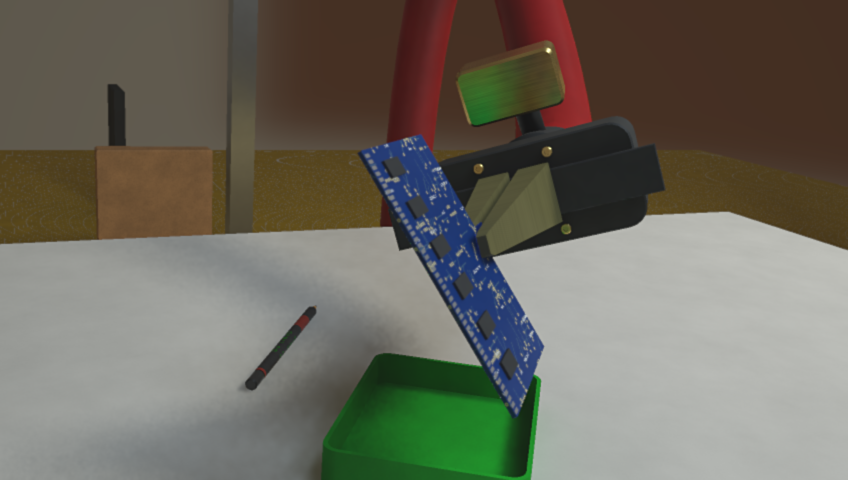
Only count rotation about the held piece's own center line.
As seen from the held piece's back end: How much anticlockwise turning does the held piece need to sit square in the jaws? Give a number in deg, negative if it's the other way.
16
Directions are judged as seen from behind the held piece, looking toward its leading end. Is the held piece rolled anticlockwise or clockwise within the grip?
Clockwise
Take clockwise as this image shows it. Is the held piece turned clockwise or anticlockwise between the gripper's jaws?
Anticlockwise
